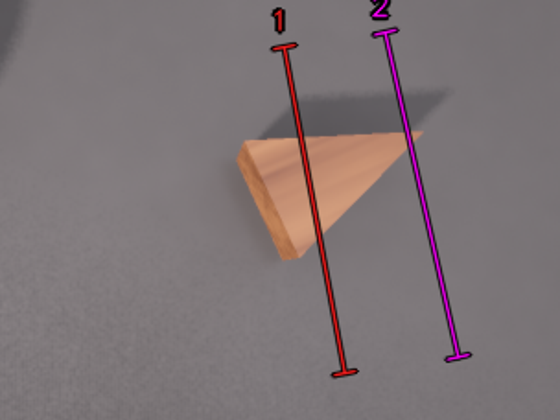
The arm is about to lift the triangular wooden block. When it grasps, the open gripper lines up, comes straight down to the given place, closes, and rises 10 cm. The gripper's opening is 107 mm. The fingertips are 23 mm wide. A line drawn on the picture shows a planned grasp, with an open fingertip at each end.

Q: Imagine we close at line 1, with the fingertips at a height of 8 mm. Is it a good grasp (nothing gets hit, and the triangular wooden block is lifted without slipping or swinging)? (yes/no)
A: yes
